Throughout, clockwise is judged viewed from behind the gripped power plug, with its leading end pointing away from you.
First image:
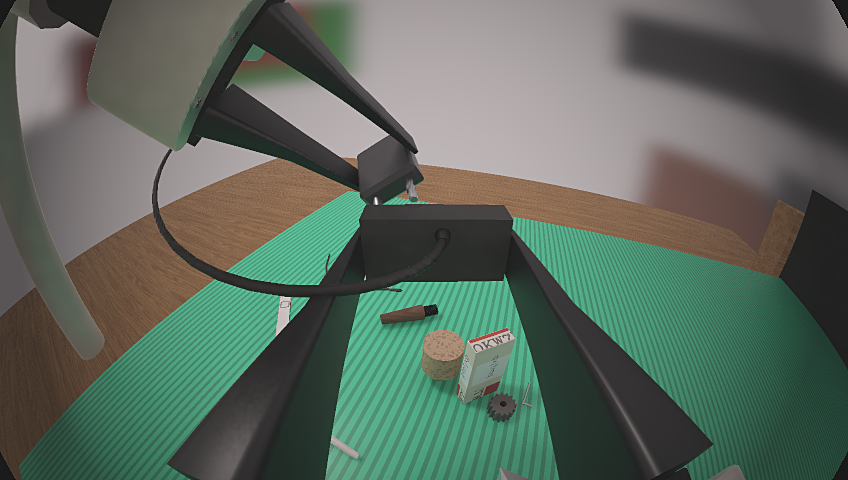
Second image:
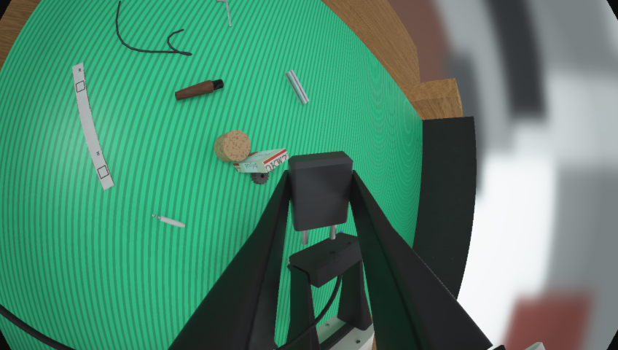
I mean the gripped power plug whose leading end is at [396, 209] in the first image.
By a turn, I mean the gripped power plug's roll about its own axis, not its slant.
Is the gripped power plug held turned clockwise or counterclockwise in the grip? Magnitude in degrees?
Counterclockwise, 15°
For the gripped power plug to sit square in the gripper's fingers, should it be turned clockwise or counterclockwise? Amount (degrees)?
Clockwise, 15°
